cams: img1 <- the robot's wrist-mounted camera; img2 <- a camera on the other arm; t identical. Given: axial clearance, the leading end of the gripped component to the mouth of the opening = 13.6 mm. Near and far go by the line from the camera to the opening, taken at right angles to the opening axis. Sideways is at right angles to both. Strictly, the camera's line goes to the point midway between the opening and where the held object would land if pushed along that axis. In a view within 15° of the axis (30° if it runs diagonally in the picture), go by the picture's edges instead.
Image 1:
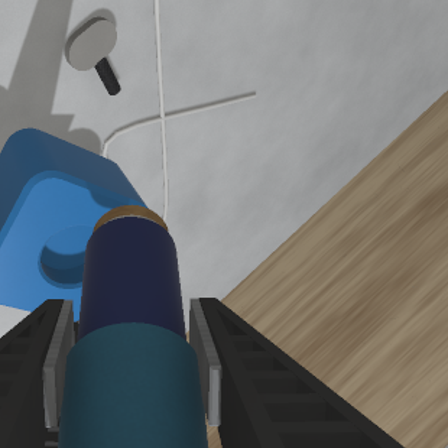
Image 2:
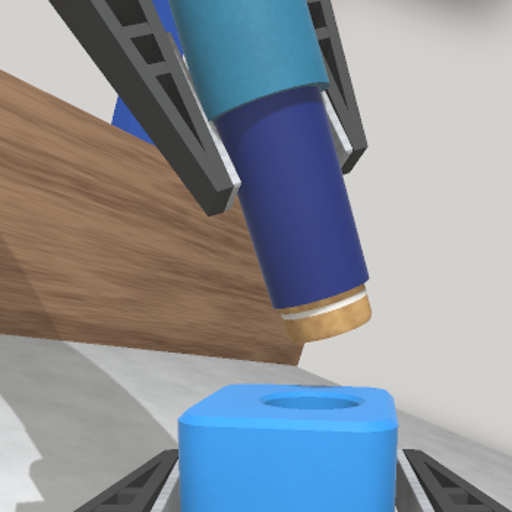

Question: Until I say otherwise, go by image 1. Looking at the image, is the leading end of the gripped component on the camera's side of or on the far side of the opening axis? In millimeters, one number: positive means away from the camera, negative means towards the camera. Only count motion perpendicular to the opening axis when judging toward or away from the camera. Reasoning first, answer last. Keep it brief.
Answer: Image 1: tip at x=130, y=236, opening at x=76, y=257
Image 2: tip at x=330, y=328, opening at x=311, y=399
Let g be the gap along the axis, d the offset away from image 1's camera, and s the offset to the right in image 1
s ≈ 15.6 mm
In image 1 it looks 0.9 mm out along the axis: 0.62 g + 0.78 d - 0.06 s = 0.9
In image 2 it looks 16.3 mm out along the axis: 0.99 g - 0.11 d + 0.12 s = 16.3
Solving: g = 13.6 mm, d = -8.5 mm
Final answer: -8.5
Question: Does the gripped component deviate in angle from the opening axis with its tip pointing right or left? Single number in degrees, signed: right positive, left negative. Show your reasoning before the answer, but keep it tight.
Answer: Tip at x=130, y=236
50 mm back along its center line: x=132, y=382
If it were straight, that would be at x=215, y=372
The difference has a component of 77.7 px left
At about 5.17 px/mm, that's 77.7 / 5.17 = 15.0 mm
Its back end leans asin(15.0 / 50) = 17° that way, so its tip points right
Final answer: 17
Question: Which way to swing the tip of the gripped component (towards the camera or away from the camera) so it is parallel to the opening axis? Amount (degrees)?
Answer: 8° towards
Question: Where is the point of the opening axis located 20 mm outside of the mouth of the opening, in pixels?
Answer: x=97, y=301
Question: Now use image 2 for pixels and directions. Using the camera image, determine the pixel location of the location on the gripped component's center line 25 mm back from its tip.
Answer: x=299, y=218
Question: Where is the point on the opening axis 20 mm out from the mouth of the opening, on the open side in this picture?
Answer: x=313, y=300
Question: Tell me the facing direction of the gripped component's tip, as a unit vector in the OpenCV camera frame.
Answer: [0.29, 0.91, 0.30]
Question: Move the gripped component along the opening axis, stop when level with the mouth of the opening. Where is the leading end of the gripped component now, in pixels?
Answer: x=329, y=387
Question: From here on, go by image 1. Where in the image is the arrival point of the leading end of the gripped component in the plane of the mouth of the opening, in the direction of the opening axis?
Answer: x=114, y=209
